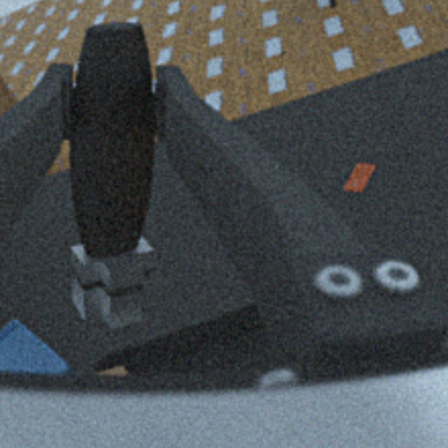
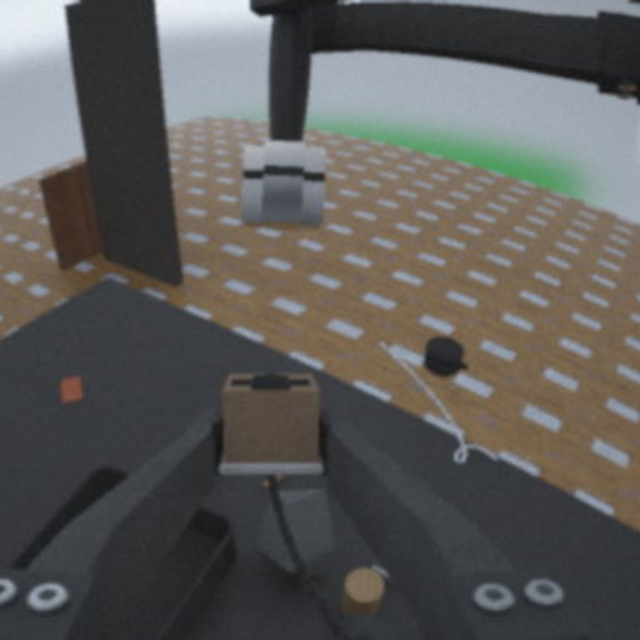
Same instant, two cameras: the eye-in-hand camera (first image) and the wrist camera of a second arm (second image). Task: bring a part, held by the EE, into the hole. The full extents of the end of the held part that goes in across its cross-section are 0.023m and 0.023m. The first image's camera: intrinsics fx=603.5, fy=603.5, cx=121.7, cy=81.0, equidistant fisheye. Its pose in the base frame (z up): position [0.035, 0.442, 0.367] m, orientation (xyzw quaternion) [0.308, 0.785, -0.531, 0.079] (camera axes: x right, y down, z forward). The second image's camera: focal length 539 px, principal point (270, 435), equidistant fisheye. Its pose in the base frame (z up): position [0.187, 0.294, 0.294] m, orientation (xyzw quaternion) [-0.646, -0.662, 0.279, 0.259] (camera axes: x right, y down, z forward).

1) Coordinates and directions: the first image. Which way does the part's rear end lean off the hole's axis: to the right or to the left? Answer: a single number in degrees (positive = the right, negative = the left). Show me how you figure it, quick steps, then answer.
Leading end at (111, 304)
50 mm back along its center line: (113, 170)
If it were straight, that would be at (106, 167)
The difference has a component of 6.3 px to the right
At about 3.44 px/mm, that's 6.3 / 3.44 = 1.8 mm
Its rear end leans asin(1.8 / 50) = 2° that way, so its leading end points to the left
Answer: 2
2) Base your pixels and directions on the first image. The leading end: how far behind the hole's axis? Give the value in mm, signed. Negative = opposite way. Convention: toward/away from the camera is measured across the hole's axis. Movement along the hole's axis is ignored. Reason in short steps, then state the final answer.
The first image: leading end at (111, 304), hole at (105, 396)
The second image: leading end at (281, 226), hole at (270, 382)
Let g be the gap along the axis, d the offset away from the first image's camera, and s the offset to the right in the first image
s ≈ 3.5 mm
In the first image it looks 30.6 mm out along the axis: 0.7 g + 0.72 d - 0.01 s = 30.6
In the second image it looks 45.6 mm out along the axis: 0.98 g + 0.08 d + 0.18 s = 45.6
Solving: g = 46.1 mm, d = -2.2 mm
Answer: -2.2
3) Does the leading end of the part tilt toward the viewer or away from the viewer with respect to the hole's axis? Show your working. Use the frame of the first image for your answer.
If it were straight, the part would be seen about 53° from end-on
It's seen about 51° from end-on
Its rear end leans 53 - 51 = 2° toward the viewer, so its leading end points away from the viewer
Answer: Away
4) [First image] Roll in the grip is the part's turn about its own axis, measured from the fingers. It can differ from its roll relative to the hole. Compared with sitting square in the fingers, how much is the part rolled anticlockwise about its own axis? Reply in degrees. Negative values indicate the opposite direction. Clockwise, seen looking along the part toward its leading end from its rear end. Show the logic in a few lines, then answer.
Across its leading end, its midline runs from (80, 312) to (141, 297)
Square in the fingers, that would run from (78, 304) to (144, 305)
So it's rolled about 23° anticlockwise
Answer: 23
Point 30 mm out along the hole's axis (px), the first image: (102, 337)
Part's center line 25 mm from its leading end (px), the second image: (286, 144)
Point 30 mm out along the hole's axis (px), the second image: (270, 280)
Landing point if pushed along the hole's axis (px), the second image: (281, 380)
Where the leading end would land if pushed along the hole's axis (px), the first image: (115, 399)
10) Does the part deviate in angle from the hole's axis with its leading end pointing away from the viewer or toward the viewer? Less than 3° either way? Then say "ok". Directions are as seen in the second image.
ok
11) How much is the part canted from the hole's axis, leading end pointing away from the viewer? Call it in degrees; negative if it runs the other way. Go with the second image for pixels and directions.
-1
